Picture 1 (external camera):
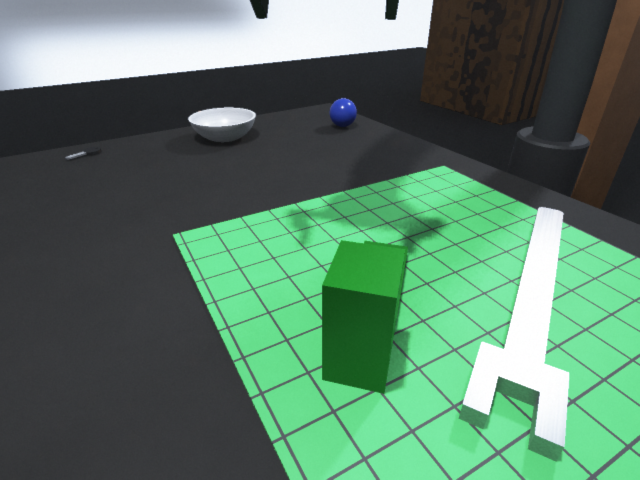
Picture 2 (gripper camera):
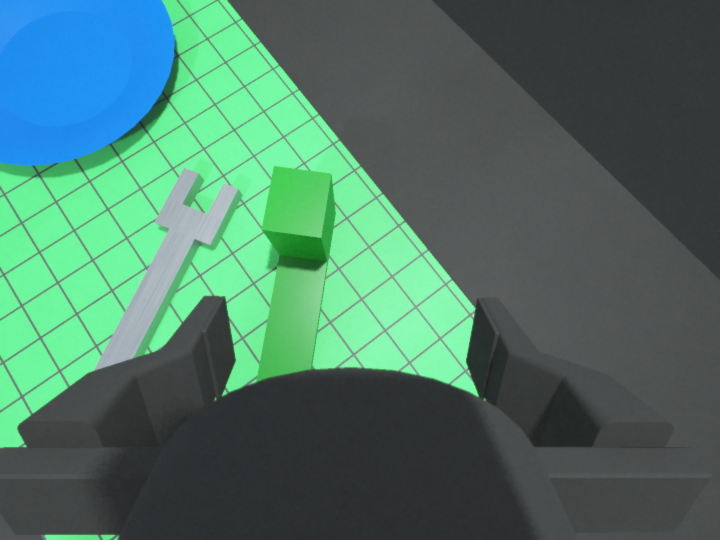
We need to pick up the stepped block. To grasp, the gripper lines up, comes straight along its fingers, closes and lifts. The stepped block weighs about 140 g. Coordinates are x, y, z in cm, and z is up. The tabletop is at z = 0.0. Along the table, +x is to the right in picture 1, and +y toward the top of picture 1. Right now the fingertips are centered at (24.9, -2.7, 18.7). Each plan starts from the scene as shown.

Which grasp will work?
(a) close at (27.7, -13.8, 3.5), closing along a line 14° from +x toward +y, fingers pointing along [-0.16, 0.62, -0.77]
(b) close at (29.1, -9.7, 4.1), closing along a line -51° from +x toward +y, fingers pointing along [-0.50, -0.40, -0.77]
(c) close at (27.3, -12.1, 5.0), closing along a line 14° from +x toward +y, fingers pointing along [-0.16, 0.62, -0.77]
(c)
